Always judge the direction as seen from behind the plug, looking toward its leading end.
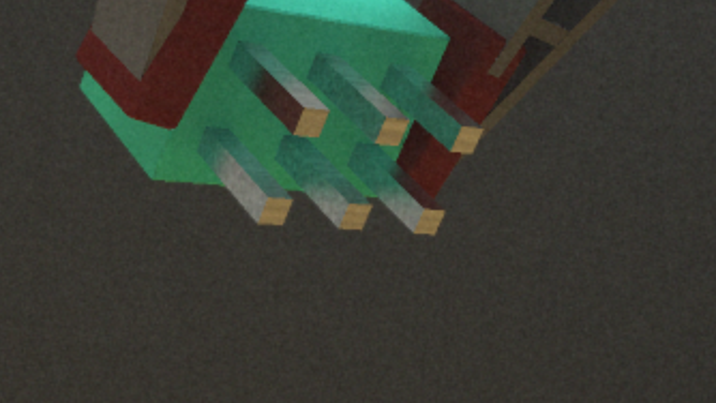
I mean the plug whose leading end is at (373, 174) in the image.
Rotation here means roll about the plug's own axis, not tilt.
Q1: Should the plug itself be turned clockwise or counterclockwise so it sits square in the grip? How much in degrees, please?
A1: counterclockwise, 11 deg
